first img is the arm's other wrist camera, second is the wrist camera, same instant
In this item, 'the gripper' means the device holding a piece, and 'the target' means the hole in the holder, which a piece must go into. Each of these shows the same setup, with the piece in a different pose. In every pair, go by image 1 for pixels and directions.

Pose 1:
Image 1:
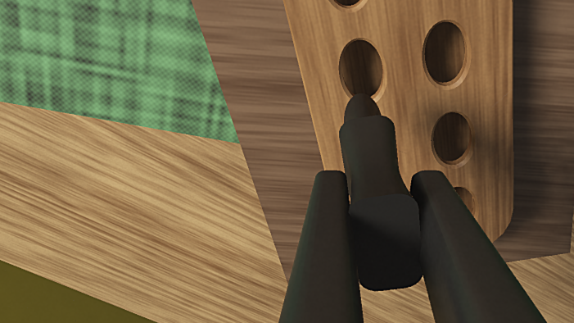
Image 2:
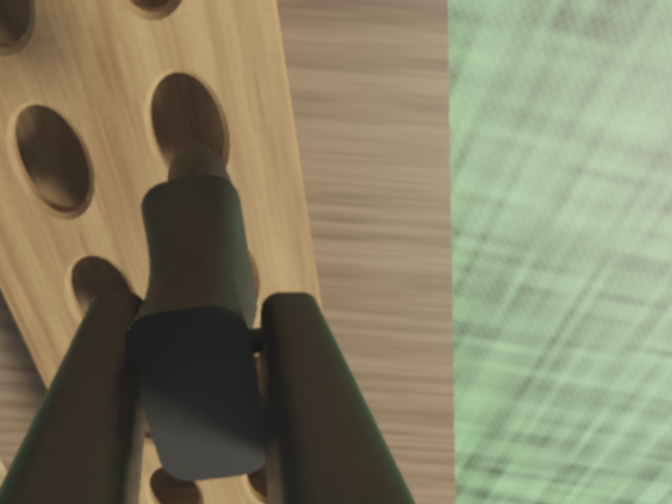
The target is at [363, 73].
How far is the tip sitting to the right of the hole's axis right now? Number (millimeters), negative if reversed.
-2
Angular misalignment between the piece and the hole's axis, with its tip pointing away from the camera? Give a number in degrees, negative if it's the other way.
0
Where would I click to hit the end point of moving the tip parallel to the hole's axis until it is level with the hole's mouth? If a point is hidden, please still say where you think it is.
[354, 77]
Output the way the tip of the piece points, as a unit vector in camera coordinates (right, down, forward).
[0.00, -0.54, 0.84]

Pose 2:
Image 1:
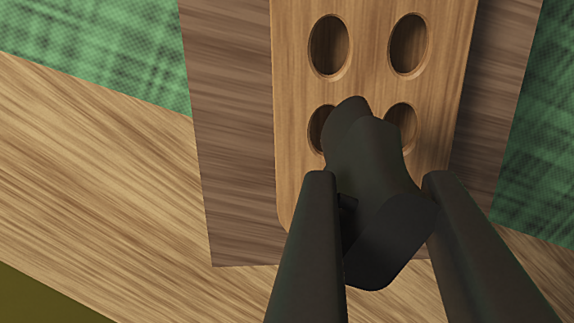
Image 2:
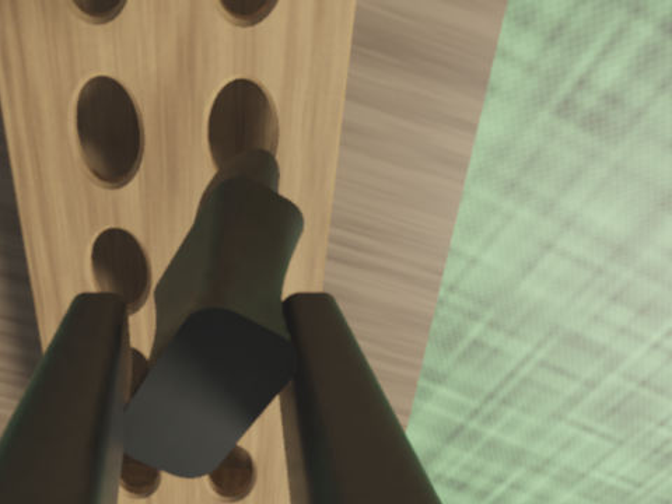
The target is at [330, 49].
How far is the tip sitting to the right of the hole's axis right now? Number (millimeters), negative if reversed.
-1
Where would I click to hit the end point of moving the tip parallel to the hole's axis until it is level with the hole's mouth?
[330, 66]
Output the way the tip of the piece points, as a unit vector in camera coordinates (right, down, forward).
[-0.12, -0.53, 0.84]

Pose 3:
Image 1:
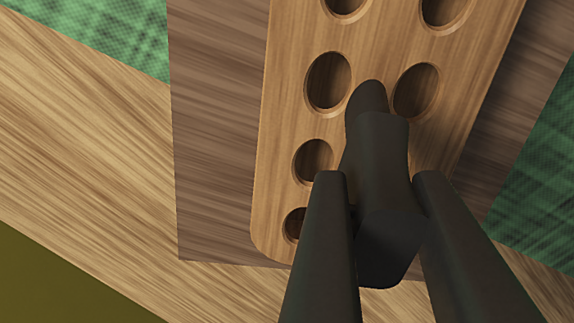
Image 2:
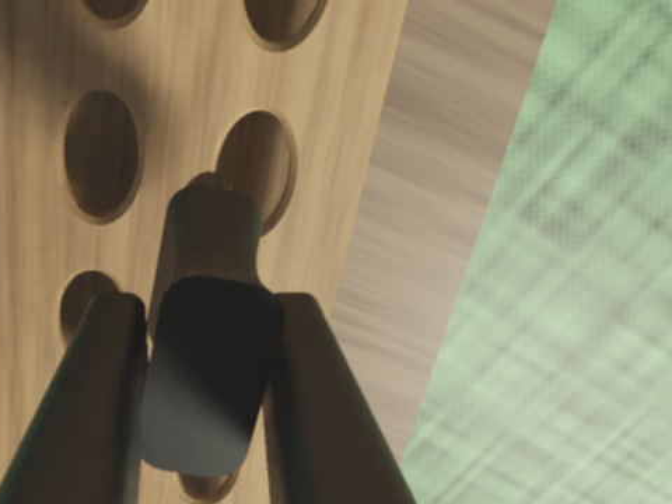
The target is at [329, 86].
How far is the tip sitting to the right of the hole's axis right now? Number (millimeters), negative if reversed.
7
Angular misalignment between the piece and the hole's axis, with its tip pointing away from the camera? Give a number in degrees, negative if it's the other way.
-1
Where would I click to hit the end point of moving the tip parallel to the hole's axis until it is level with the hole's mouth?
[361, 76]
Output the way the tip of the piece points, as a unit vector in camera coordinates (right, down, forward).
[0.02, -0.66, 0.75]

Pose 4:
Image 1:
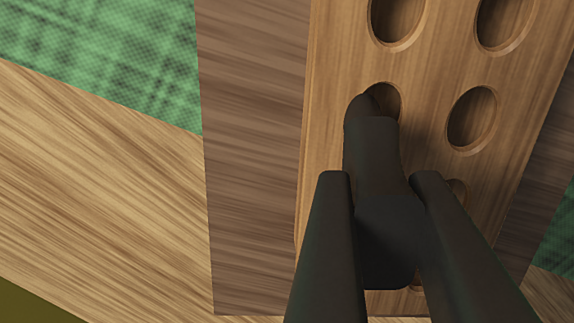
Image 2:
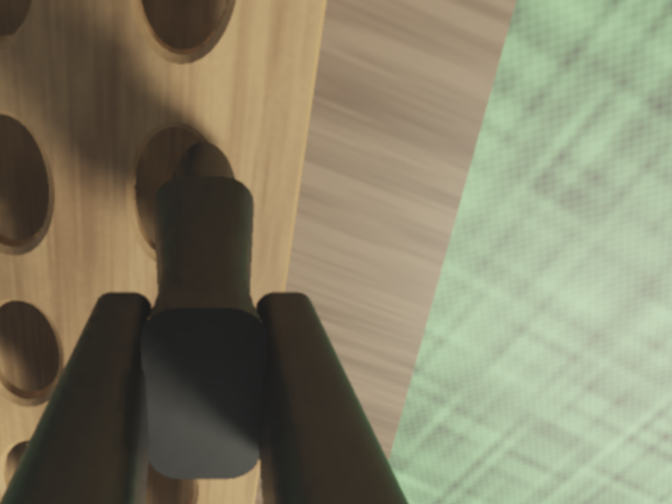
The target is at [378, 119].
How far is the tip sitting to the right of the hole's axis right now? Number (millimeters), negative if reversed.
-3
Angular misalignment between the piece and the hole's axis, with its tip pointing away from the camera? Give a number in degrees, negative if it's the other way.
4
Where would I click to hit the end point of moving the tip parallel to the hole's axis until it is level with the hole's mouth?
[361, 121]
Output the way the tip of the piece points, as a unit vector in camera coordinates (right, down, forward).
[0.00, -0.54, 0.84]
